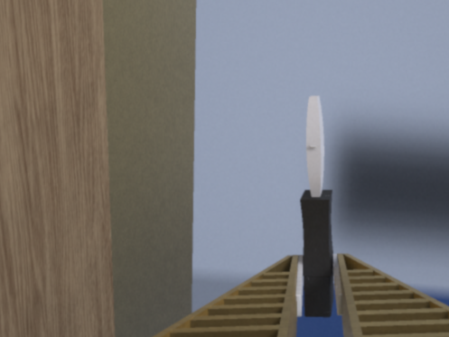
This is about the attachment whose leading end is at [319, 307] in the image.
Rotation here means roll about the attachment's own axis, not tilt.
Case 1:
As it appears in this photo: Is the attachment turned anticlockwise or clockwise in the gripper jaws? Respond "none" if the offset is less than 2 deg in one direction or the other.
clockwise
